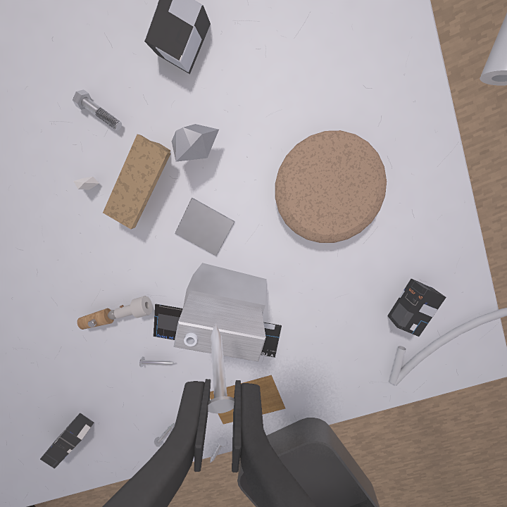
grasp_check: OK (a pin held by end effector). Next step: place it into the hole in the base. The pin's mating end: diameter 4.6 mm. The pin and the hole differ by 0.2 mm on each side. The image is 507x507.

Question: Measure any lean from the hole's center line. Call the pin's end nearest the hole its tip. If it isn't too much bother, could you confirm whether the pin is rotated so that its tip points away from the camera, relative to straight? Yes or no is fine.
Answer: No
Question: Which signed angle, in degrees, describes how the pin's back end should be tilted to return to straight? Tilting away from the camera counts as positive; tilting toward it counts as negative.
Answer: -18°
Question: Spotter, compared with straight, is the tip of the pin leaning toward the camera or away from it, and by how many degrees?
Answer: Toward the camera, 18°
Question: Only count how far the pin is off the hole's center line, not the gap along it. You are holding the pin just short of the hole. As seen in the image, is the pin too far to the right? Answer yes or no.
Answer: Yes
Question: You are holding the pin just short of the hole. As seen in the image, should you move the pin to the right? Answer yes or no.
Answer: No
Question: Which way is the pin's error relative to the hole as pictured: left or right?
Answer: Right
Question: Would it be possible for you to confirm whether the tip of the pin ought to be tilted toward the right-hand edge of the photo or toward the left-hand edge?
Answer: It ought to be tilted toward the right-hand edge.
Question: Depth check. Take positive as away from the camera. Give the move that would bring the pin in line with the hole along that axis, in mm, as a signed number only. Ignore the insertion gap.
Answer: +35.1
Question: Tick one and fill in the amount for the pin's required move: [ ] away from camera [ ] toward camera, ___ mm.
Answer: Away from camera, 35.1 mm
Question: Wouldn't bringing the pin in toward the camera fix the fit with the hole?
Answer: No
